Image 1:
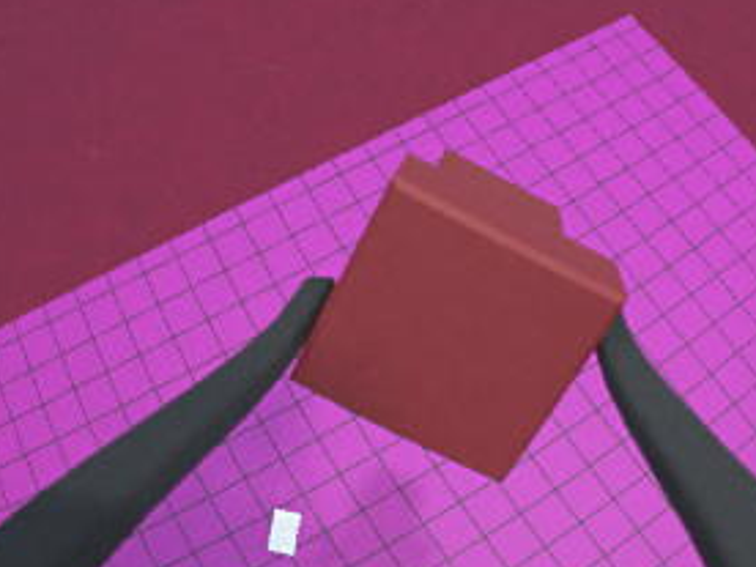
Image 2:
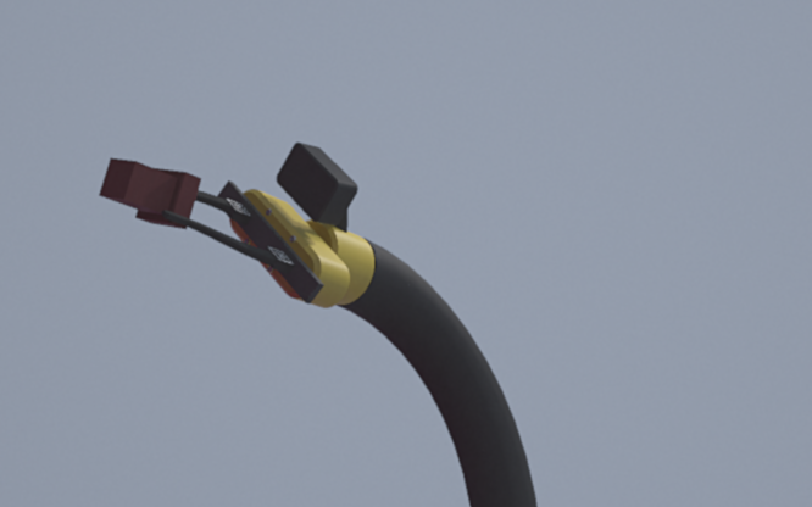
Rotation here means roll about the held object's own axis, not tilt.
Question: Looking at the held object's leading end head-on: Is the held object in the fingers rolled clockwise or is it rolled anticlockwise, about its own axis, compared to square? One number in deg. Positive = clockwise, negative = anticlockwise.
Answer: -28.8
